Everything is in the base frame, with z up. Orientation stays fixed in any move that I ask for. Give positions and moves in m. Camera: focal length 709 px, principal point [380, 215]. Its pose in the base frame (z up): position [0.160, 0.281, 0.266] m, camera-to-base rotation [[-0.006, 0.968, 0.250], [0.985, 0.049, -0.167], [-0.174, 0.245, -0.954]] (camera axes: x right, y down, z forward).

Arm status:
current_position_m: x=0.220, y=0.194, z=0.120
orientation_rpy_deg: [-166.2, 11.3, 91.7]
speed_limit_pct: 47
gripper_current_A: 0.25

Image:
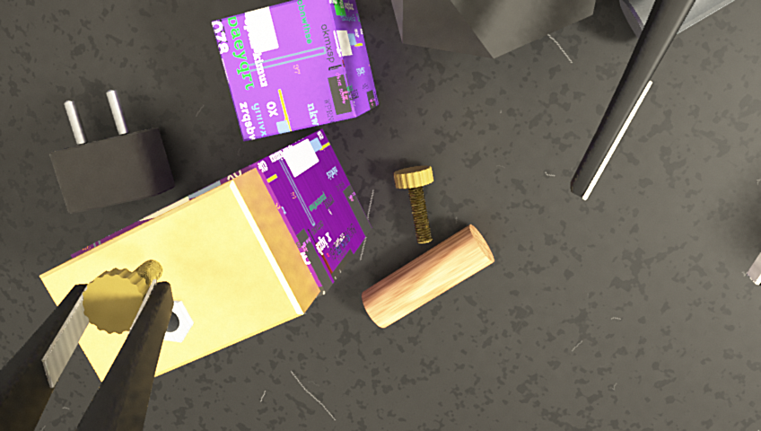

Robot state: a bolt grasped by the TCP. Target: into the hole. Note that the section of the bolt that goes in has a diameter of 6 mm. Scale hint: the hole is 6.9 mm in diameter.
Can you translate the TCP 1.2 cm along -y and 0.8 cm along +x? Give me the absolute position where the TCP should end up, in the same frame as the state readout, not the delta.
x=0.228, y=0.182, z=0.120

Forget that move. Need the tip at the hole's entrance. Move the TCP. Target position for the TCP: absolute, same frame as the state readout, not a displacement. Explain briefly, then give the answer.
Now at x=0.220, y=0.194, z=0.120
Move by x=0.017, y=0.000, z=-0.007
x: 0.220 + 0.017 = 0.237
y: 0.194 + 0.000 = 0.194
z: 0.120 - 0.007 = 0.113
Final answer: x=0.237, y=0.194, z=0.113
